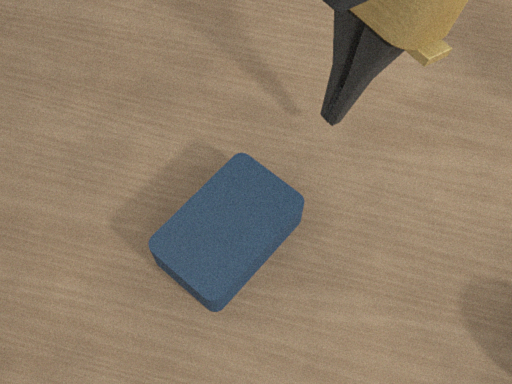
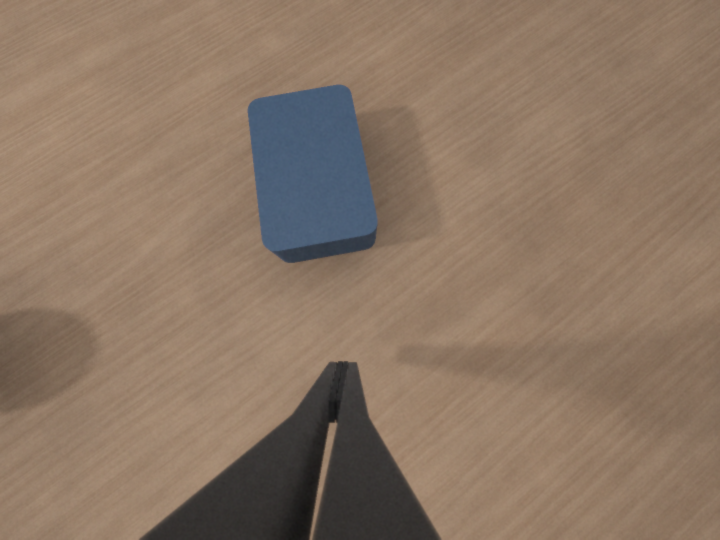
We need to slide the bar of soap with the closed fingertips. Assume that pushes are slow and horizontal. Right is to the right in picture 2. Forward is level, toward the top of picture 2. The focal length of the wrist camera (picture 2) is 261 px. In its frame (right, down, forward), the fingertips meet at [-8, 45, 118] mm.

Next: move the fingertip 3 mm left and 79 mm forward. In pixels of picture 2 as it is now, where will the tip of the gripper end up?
[338, 206]

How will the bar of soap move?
It slides, and turns counterclockwise by about 5° (seen from above).
